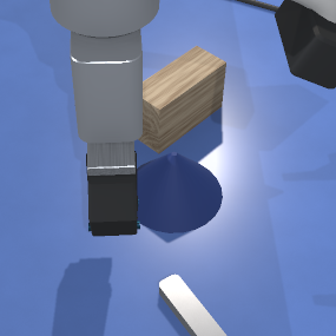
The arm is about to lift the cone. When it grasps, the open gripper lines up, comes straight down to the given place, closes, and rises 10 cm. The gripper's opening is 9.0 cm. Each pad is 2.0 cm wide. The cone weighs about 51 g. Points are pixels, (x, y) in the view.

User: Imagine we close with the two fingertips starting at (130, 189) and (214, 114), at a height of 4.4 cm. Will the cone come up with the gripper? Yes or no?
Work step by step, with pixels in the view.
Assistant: Way in: clear.
Between the pads: nothing. They close 0.4 cm short of it.
Answer: No
